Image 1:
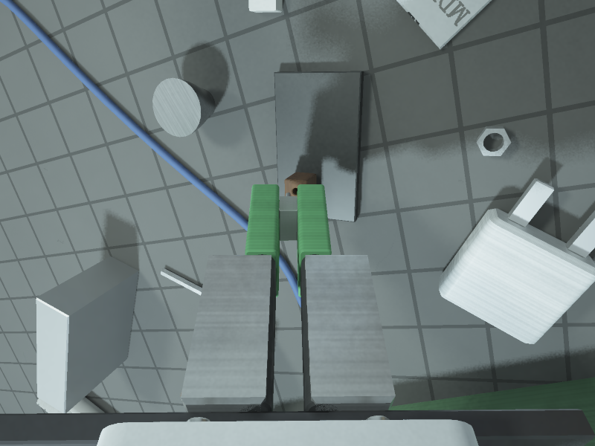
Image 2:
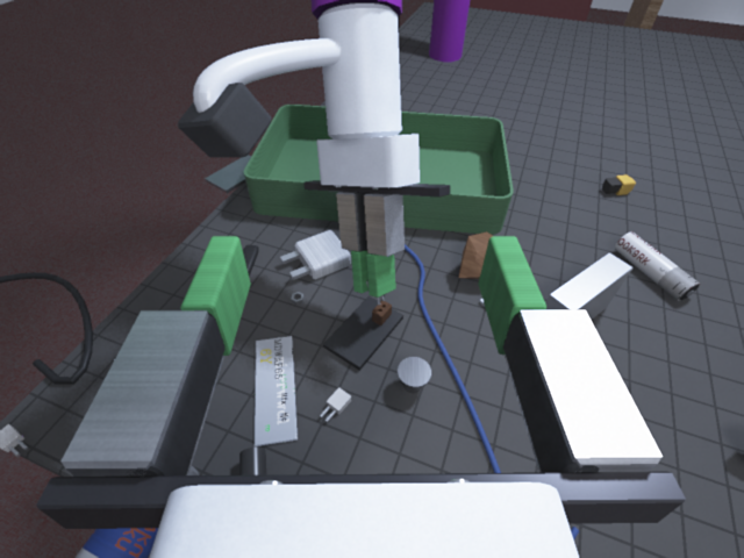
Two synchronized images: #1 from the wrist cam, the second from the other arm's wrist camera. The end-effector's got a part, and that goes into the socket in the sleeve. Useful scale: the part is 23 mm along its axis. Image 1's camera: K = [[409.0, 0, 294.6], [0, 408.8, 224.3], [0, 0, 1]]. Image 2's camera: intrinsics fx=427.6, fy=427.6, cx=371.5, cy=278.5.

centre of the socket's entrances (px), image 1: (295, 197)
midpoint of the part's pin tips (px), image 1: (288, 201)
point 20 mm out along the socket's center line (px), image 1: (276, 213)
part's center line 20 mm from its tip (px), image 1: (288, 221)
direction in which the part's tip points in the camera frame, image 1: [-0.02, -0.40, 0.91]
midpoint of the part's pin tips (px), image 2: (381, 302)
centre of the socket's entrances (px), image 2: (382, 308)
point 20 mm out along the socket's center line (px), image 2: (382, 291)
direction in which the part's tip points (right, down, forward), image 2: [0.27, 0.81, 0.53]
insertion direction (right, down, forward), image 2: [-0.01, 0.67, 0.74]
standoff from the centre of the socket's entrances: 8 mm
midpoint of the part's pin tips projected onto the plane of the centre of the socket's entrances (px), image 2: (381, 308)
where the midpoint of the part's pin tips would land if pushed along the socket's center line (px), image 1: (295, 194)
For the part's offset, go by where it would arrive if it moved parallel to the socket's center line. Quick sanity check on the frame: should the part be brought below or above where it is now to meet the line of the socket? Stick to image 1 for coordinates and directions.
Below
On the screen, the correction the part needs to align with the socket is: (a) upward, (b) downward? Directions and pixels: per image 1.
(b) downward
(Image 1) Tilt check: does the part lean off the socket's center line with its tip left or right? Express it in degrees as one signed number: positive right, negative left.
-21.4
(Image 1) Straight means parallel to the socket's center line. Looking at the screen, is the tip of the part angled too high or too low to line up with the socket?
Too high
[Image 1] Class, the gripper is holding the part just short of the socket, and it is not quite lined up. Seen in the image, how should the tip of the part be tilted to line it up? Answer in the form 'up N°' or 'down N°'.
down 2.0°
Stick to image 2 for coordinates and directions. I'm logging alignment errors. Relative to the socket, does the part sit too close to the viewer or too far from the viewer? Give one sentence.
It sits too close to the viewer.
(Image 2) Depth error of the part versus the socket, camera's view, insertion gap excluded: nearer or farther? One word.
nearer
